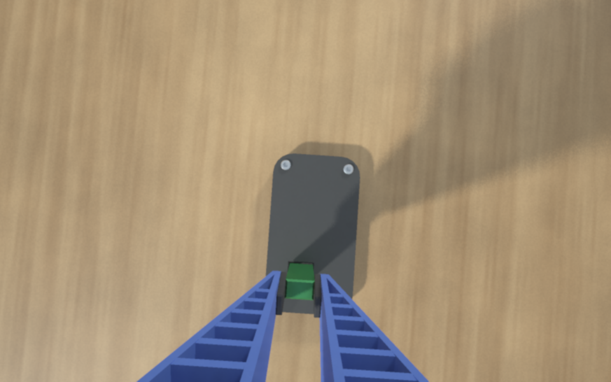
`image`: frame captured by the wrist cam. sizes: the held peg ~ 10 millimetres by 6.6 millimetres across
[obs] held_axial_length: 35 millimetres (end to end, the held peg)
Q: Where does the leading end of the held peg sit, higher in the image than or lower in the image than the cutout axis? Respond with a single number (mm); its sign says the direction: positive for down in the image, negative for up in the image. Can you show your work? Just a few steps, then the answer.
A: Tip at (300, 271), cutout at (300, 270)
Gap along the axis ≈ 1.1 mm
Pushed straight in, it lands at (300, 270)
Its miss has a component of 0.1 px up in the image
Scale that way ≈ 2.28 px/mm
Offset = 0.1 / 2.28 = 0.0 mm
Answer: 0.0
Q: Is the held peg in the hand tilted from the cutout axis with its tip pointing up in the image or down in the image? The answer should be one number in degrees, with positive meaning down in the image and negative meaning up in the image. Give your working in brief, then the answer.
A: Tip at (300, 271)
30 mm back along its center line: (299, 286)
If it were straight, that would be at (299, 287)
The difference has a component of 0.6 px up in the image
At about 2.83 px/mm, that's 0.6 / 2.83 = 0.2 mm
Its rear end leans asin(0.2 / 30) = 0° that way
Answer: 0
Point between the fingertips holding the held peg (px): (300, 281)
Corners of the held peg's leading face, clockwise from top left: (291, 264), (311, 265), (310, 278), (290, 276)
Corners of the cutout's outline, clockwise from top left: (289, 261), (313, 263), (311, 279), (288, 278)
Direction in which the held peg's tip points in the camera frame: [0.00, 0.04, 1.00]
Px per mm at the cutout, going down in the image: 2.3
